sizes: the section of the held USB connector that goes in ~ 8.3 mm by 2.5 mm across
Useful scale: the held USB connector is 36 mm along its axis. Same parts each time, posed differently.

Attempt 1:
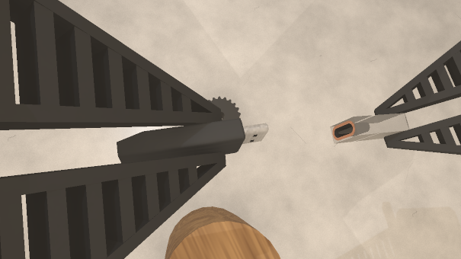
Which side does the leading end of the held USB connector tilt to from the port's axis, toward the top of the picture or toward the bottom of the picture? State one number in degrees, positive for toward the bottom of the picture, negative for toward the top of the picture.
-4
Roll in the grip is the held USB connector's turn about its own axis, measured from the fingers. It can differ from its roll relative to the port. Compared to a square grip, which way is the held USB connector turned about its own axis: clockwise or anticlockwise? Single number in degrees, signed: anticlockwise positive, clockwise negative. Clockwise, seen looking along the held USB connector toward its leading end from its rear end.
20
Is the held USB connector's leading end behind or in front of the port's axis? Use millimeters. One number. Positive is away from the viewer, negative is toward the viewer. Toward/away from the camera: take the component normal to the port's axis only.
-6.4
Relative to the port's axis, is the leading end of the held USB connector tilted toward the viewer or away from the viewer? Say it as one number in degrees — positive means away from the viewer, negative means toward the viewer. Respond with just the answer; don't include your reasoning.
-7
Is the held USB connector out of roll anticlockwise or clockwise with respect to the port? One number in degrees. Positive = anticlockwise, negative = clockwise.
10
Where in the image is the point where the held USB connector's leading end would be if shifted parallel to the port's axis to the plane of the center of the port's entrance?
(357, 124)

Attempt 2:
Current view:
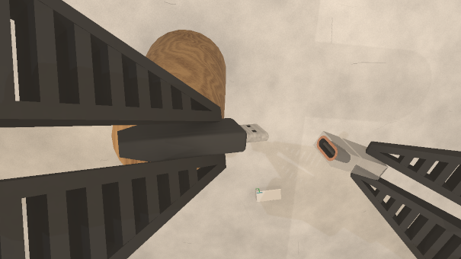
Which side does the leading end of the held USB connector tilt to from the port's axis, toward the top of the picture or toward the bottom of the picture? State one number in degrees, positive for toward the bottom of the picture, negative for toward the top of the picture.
-20
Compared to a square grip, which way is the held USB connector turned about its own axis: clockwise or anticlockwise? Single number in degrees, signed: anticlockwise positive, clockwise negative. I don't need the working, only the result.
-26
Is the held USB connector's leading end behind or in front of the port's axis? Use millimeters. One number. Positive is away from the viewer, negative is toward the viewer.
-3.3
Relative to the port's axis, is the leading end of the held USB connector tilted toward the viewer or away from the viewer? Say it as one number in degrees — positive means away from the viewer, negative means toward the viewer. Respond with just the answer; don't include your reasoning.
-2
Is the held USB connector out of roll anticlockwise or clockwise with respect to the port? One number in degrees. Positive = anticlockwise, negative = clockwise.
11
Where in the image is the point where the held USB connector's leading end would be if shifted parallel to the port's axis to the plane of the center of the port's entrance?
(332, 154)

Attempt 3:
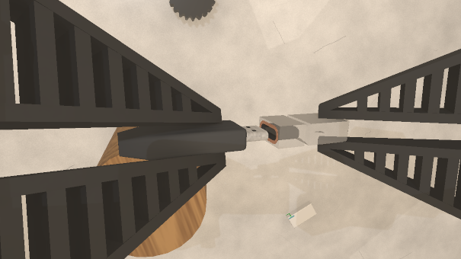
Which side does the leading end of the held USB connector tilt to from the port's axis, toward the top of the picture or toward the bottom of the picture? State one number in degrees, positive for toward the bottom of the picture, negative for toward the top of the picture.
0
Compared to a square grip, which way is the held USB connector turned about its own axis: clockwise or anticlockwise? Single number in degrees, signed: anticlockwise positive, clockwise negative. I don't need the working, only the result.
-19
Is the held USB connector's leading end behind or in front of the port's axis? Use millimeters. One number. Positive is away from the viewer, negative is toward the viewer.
0.1
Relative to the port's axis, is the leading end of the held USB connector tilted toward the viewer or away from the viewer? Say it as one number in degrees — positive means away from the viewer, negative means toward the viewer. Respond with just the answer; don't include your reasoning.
0
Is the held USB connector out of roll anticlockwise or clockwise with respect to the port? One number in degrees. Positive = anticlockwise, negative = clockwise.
0
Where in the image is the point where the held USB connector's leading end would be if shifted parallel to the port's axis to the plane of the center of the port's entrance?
(268, 131)

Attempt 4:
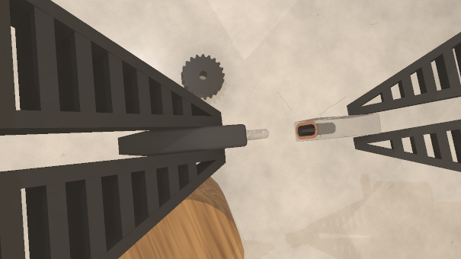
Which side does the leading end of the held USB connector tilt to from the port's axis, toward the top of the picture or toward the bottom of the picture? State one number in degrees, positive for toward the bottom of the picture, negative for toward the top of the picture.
0
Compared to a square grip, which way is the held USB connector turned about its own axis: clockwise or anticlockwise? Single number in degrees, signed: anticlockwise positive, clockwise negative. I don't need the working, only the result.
0
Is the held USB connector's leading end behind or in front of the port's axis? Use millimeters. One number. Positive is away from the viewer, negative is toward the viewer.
0.0
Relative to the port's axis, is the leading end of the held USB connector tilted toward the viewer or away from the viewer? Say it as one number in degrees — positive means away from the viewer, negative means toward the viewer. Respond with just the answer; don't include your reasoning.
0
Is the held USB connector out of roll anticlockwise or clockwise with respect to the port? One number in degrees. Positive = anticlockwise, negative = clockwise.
0
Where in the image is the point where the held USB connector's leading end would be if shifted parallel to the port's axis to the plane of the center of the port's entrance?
(306, 130)
